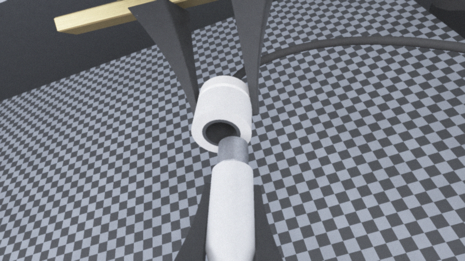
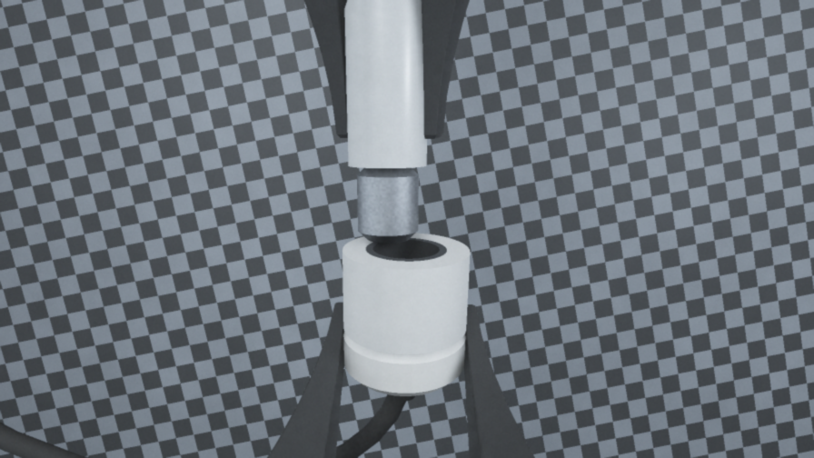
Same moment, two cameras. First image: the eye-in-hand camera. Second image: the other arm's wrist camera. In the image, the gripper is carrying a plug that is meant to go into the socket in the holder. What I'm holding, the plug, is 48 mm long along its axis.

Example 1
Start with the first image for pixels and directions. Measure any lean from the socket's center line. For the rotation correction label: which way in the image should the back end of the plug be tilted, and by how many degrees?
Left, 2.1°
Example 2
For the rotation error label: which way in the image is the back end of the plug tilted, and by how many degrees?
Right, 2.1°
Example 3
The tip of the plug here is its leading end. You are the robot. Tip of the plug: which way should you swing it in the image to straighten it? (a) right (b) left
a
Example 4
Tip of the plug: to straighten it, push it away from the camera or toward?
Away
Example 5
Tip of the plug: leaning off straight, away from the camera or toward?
Toward
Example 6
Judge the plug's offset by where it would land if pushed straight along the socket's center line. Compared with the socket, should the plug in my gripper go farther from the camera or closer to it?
It should go closer to the camera.
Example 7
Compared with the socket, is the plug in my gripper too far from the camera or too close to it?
It's too far from the camera.
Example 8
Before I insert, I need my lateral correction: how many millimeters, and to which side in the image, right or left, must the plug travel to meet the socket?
5.0 mm, left
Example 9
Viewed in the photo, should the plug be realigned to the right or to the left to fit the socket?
Left
